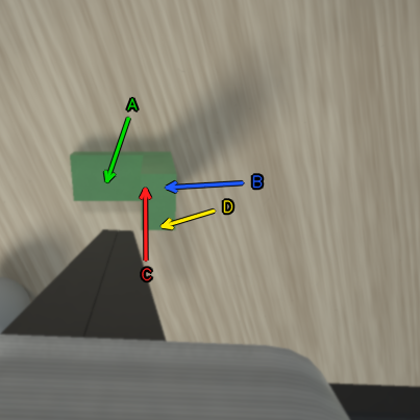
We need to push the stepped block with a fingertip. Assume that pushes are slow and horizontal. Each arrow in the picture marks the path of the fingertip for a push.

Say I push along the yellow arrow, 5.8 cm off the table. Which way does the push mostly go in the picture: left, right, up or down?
left

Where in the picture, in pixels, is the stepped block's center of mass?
(140, 182)

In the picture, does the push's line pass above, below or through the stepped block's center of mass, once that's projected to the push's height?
Below it

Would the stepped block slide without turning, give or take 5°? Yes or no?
No
